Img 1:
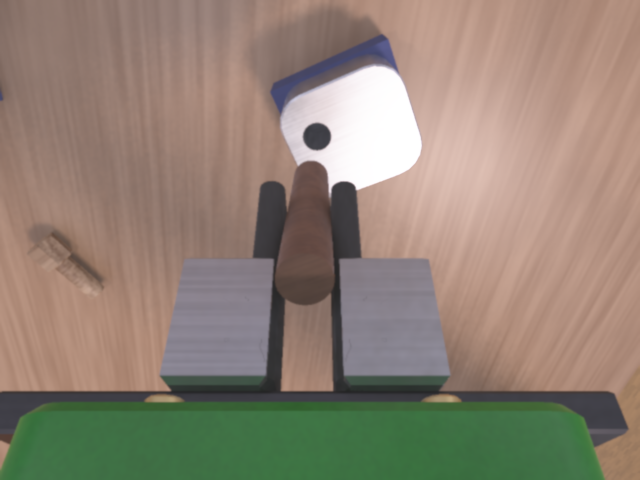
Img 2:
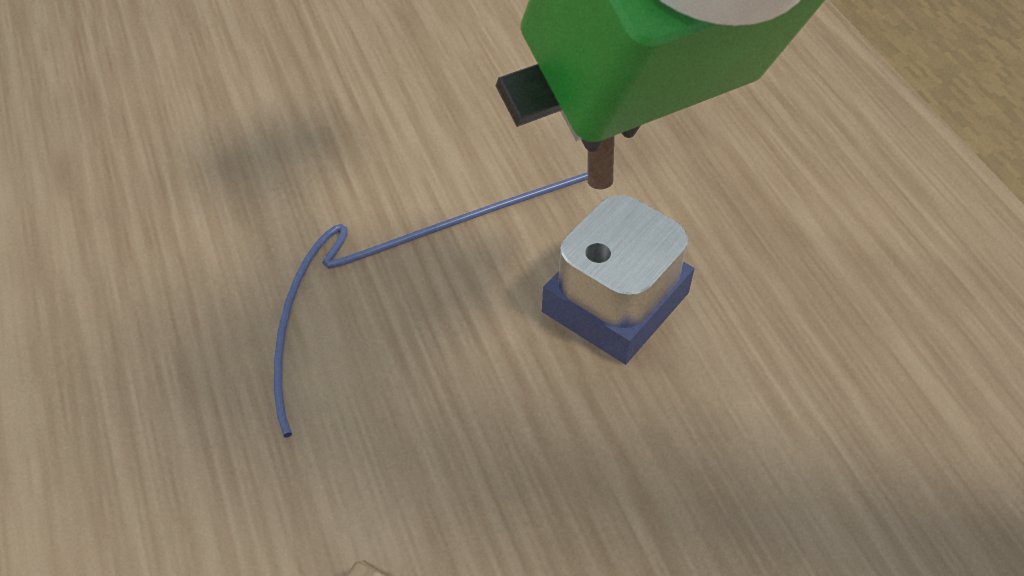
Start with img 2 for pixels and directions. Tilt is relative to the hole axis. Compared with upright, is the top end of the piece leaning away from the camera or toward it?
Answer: away
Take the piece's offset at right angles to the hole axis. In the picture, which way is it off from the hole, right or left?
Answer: left
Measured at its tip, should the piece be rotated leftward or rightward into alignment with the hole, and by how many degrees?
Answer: Leftward, 4°
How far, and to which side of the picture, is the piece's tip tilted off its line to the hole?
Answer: 4° to the right
